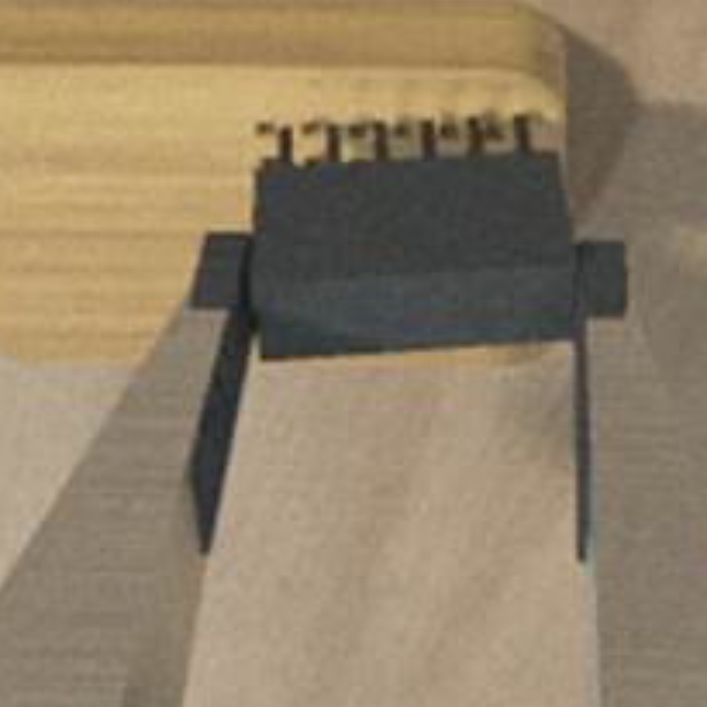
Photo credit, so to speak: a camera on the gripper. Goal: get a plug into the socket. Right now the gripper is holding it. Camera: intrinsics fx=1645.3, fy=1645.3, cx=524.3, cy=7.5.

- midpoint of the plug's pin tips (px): [404, 142]
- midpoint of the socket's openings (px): [381, 149]
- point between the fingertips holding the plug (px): [416, 272]
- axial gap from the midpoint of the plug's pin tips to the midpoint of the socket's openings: 3.0 mm
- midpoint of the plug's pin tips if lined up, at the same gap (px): [379, 167]
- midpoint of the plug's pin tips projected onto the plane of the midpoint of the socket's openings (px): [406, 124]
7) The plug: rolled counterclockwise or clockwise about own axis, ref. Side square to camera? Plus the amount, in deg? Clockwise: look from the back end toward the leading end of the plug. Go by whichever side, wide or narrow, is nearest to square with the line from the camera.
clockwise, 2°
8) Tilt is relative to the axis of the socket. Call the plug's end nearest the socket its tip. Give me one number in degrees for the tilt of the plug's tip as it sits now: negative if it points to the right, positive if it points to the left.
+7°
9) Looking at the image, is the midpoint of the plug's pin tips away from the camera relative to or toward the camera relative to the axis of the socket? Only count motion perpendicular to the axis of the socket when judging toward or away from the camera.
toward
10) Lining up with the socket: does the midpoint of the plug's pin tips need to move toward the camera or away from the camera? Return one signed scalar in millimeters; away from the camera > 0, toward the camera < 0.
+4.0
